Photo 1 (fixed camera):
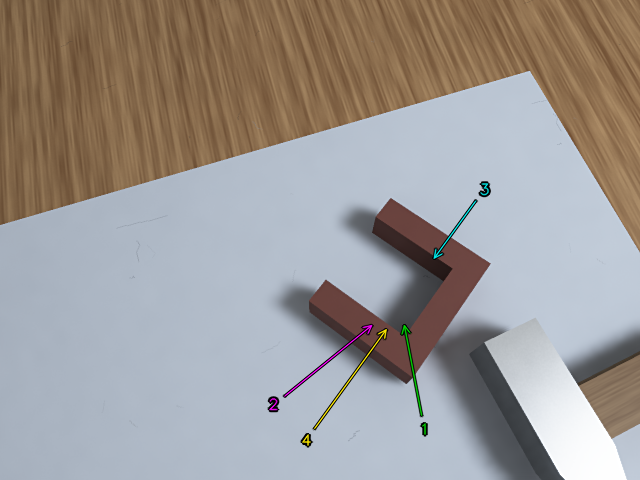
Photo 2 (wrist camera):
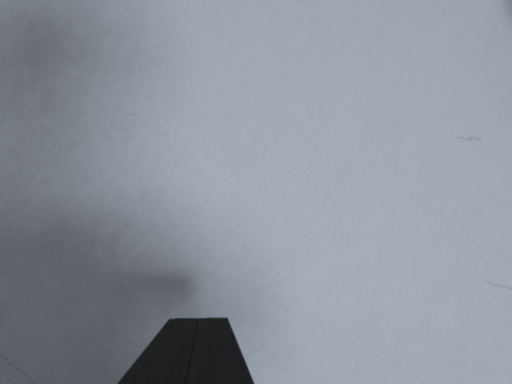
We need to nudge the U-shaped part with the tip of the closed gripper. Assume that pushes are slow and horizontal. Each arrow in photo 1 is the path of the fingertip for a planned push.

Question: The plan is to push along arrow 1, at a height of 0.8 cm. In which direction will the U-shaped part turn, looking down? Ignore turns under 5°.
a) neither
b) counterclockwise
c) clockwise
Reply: c
